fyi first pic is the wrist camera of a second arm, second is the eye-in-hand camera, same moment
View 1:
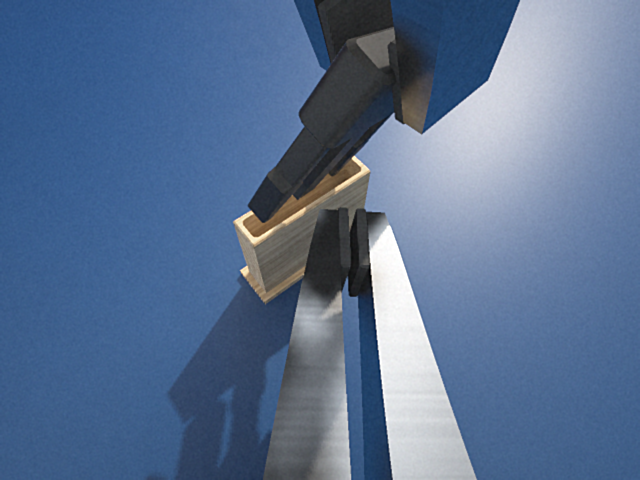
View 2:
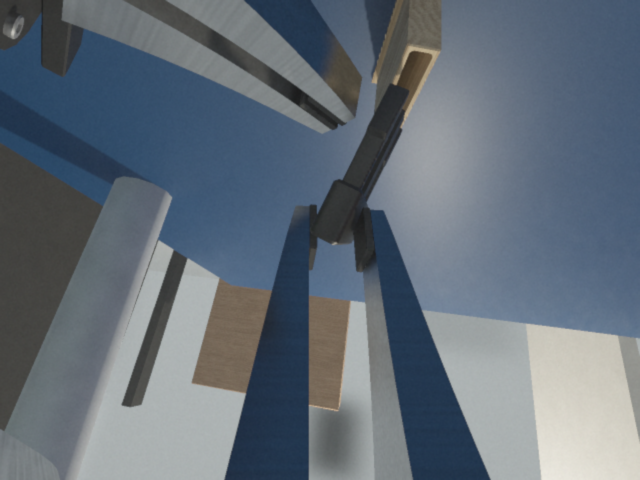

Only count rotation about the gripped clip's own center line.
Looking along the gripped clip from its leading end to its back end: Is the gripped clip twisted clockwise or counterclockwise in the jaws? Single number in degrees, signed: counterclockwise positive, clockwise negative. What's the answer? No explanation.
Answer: -18

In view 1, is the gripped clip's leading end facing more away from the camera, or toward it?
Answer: Away

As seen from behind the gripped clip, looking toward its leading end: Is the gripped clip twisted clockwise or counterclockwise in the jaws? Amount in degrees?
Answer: 18° counterclockwise
